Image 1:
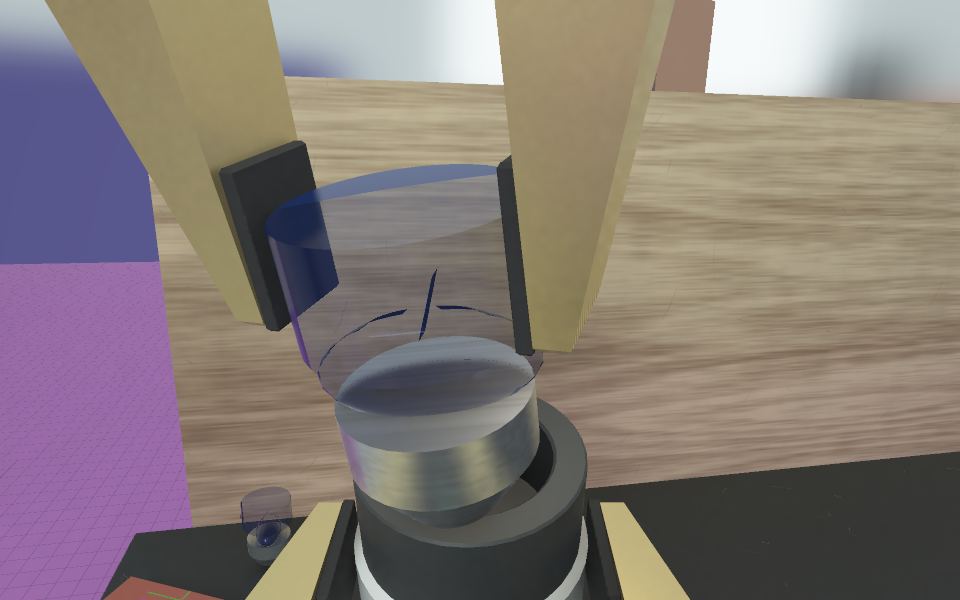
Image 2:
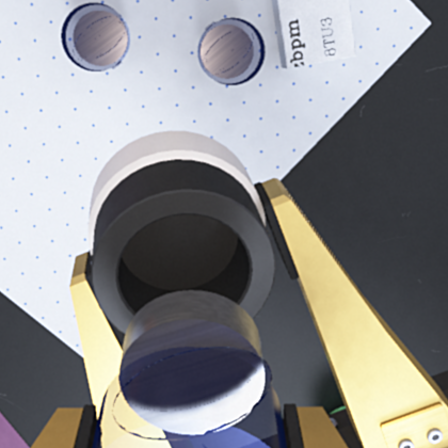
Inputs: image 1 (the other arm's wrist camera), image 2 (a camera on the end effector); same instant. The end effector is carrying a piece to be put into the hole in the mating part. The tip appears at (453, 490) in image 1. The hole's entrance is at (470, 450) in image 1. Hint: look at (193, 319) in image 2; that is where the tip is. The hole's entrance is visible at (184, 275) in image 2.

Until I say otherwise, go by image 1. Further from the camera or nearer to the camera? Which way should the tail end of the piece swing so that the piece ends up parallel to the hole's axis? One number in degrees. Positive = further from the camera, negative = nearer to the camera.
-2
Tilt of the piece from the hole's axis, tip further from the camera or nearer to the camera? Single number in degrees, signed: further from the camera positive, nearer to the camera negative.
-2
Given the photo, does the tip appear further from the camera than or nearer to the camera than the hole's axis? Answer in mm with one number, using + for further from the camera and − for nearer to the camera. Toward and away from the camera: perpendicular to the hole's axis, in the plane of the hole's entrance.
-10.4
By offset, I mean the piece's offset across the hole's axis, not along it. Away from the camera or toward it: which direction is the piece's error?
Toward the camera.
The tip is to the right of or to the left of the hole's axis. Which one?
Left
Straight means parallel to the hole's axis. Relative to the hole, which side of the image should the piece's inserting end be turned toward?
Left
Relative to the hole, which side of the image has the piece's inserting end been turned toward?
Right
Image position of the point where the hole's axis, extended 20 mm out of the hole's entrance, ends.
(468, 351)
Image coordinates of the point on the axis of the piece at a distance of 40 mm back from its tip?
(410, 251)
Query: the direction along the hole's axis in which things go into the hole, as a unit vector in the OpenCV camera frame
[0.00, 0.88, 0.47]
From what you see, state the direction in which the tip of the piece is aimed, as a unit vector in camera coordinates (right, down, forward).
[0.11, 0.89, 0.44]
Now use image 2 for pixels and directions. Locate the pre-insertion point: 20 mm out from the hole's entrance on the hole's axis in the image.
(194, 330)
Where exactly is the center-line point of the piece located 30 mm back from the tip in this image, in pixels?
(190, 419)
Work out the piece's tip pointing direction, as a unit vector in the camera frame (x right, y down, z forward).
[0.00, -0.42, 0.91]
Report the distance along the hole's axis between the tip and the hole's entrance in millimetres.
1.2 mm
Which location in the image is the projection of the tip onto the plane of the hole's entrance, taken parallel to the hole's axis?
(192, 316)
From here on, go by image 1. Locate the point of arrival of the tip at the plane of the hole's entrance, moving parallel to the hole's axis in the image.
(453, 496)
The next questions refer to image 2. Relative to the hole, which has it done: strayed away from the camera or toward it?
away
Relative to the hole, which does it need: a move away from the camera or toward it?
toward
